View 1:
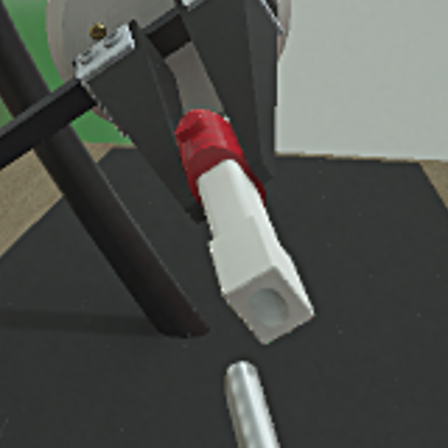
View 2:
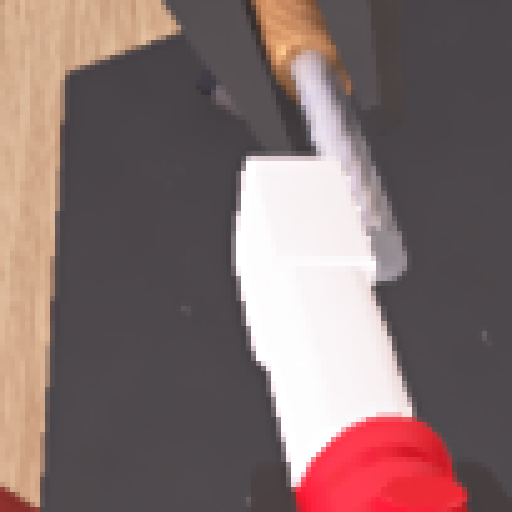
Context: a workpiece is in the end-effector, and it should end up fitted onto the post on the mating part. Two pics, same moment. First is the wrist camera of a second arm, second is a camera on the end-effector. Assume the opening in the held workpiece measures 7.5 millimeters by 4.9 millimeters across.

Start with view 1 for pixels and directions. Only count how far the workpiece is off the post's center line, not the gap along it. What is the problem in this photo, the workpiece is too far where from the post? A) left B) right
B
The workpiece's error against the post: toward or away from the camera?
Toward
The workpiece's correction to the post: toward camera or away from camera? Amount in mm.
Away from camera, 10 mm.
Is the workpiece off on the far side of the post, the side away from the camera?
No
